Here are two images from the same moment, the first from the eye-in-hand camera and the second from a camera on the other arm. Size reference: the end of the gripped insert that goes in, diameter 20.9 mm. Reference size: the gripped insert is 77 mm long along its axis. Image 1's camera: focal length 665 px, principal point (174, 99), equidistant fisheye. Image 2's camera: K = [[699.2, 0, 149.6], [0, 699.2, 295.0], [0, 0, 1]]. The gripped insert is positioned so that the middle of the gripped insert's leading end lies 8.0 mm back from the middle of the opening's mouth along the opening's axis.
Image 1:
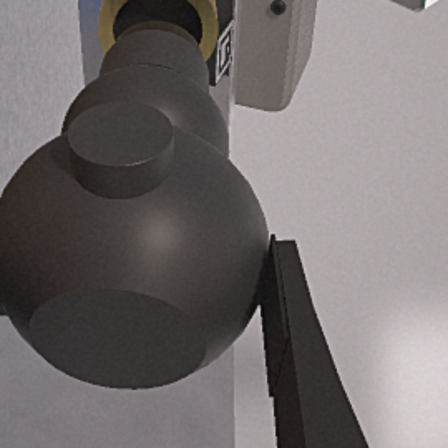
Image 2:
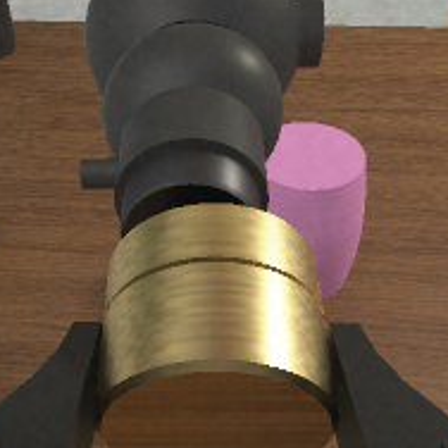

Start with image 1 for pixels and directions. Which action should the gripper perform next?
Swing the gripped insert's rear end 3.1 degrees right, pivoting on its tip. Move the gripped insert 2.9 mm to the near side. Then guide it straight in.
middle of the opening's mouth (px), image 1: (157, 31)
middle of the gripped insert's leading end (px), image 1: (157, 59)
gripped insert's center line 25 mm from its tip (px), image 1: (147, 124)
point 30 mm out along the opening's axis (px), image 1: (154, 104)
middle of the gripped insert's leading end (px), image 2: (190, 237)
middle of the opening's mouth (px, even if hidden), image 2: (211, 279)
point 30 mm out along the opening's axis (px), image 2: (208, 142)
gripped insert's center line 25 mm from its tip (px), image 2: (191, 137)
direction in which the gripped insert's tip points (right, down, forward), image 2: [-0.05, 0.74, -0.67]
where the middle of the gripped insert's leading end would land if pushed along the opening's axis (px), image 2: (190, 279)
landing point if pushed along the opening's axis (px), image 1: (157, 41)
